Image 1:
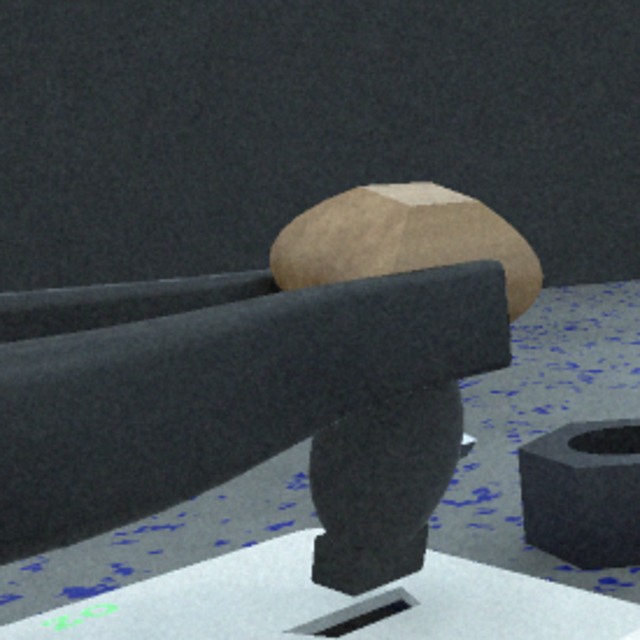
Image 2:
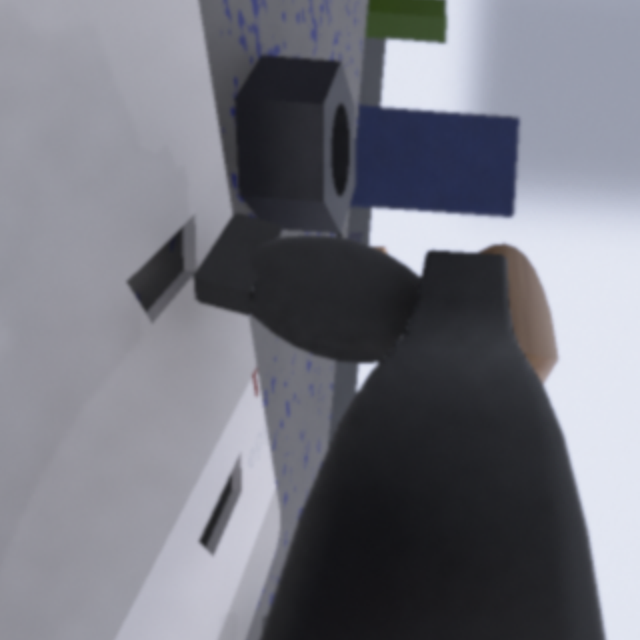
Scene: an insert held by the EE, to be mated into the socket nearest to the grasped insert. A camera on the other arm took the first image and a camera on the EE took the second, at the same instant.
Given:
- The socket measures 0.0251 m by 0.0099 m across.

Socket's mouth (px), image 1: (361, 614)
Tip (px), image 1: (374, 574)
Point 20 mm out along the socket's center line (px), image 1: (346, 498)
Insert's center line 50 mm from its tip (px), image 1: (409, 283)
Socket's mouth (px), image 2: (170, 270)
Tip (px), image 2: (212, 258)
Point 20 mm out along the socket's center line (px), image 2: (290, 278)
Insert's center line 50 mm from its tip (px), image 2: (482, 335)
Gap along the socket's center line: 0.0056 m
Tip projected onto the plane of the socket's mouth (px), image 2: (179, 256)
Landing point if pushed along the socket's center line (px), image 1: (378, 606)
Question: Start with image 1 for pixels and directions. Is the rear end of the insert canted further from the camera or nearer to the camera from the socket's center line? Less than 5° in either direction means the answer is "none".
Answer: Nearer
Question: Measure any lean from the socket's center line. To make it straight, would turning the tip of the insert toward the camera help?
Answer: Yes
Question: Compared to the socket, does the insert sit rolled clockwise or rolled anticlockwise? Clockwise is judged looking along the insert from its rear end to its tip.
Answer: Anticlockwise
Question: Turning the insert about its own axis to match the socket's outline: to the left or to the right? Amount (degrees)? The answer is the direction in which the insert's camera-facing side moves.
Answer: Left, 5°
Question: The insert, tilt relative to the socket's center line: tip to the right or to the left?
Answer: Left
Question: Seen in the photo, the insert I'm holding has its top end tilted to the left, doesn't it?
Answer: No
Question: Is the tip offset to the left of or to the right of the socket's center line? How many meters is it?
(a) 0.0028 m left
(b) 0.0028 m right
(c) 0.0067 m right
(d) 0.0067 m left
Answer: b
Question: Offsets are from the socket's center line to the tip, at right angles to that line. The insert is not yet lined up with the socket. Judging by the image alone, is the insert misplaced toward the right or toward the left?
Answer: Toward the right
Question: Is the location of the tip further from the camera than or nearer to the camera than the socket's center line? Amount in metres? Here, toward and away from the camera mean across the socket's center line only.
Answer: Further, 0.0029 m
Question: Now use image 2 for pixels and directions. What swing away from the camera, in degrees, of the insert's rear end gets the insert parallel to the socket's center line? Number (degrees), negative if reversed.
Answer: -11
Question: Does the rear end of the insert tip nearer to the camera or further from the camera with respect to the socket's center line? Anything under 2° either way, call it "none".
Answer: Further
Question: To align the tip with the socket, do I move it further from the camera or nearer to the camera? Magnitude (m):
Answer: Nearer, 0.0031 m
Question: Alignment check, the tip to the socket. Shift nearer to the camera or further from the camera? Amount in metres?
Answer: Nearer, 0.0031 m
